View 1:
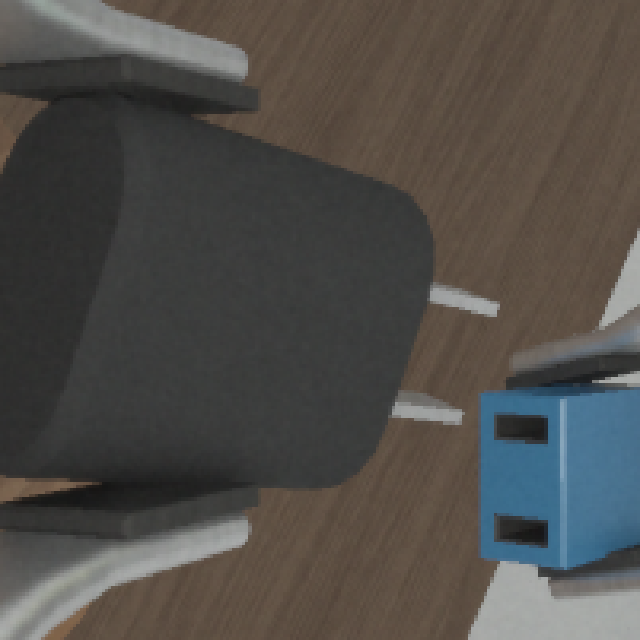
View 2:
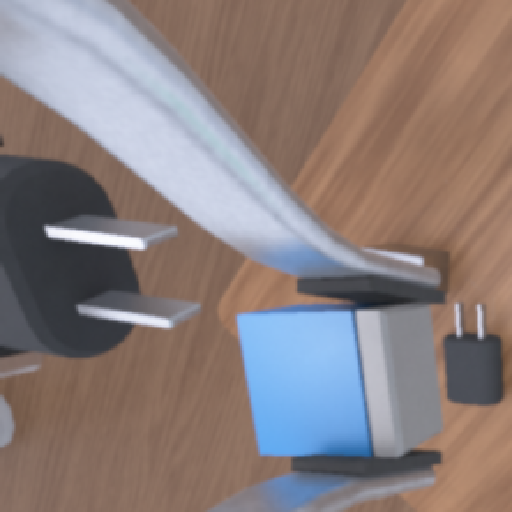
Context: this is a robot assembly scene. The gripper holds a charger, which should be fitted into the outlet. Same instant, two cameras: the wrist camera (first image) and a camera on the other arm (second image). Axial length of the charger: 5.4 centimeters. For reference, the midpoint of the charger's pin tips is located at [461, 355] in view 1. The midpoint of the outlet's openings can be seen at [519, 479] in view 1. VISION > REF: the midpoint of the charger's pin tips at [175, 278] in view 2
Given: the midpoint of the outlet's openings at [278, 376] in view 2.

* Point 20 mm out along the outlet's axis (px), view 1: [413, 502]
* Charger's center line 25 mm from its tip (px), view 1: [299, 326]
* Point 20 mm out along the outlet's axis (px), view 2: [172, 377]
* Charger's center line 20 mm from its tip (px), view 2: [70, 263]
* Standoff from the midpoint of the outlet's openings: 13.9 mm
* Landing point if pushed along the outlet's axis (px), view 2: [252, 274]
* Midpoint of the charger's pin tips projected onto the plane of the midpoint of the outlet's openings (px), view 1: [532, 351]

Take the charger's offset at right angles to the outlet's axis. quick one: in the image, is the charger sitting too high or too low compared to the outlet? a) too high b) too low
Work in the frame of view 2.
a

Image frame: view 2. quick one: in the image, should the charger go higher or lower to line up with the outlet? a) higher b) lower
b

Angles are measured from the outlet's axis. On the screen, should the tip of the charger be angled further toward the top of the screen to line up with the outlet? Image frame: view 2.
Yes

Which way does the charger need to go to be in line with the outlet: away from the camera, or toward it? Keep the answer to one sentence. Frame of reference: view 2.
It needs to go away from the camera.

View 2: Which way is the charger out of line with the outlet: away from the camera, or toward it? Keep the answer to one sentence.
It is out of line toward the camera.

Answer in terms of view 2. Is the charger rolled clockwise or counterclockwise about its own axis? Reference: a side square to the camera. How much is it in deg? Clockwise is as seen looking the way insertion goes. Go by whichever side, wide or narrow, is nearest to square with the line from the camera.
28 deg clockwise

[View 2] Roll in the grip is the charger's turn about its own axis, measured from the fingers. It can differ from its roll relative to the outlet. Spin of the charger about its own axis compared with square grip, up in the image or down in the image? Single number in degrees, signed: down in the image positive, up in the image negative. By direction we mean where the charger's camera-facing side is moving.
+16

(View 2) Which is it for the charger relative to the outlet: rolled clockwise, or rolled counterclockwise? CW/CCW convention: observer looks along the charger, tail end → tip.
Clockwise

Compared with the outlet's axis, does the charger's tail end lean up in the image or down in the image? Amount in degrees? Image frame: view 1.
9 deg up

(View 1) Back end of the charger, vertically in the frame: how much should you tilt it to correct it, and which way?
9°, down

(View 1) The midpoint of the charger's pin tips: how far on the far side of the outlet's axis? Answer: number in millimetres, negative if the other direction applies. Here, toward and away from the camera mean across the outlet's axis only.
-4.4

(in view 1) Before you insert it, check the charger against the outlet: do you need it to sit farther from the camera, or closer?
Farther
